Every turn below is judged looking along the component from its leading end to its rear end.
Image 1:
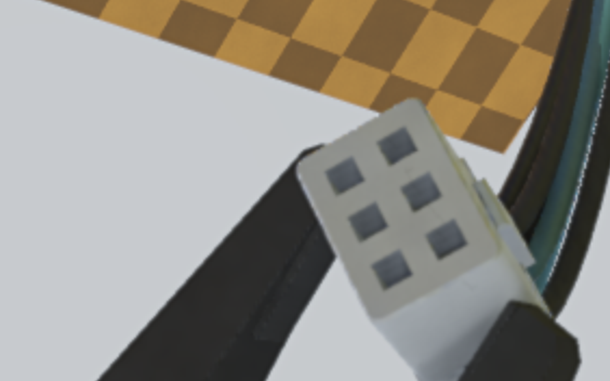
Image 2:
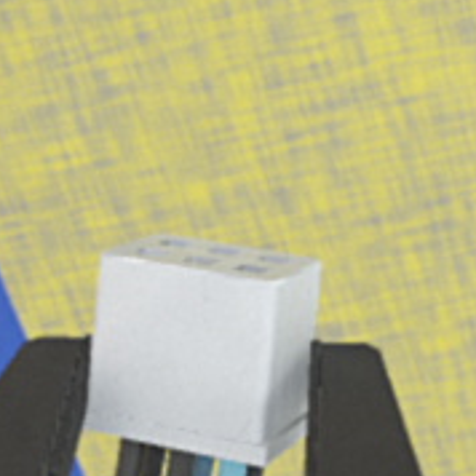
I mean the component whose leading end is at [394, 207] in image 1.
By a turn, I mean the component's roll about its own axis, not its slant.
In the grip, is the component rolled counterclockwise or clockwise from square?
clockwise
